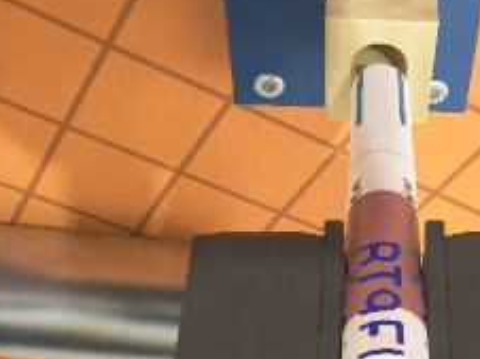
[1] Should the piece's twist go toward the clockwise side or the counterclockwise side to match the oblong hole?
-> clockwise
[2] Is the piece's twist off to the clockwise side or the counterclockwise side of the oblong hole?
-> counterclockwise
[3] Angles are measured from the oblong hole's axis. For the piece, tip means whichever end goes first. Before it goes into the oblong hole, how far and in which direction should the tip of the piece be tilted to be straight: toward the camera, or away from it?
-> 18.6° toward the camera
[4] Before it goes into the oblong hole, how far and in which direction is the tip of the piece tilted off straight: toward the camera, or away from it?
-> 18.6° away from the camera
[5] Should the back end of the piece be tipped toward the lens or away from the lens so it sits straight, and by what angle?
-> Away from the lens, 18.6°
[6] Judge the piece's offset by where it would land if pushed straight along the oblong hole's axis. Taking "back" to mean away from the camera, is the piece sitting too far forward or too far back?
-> too far forward
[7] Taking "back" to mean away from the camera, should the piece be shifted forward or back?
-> back
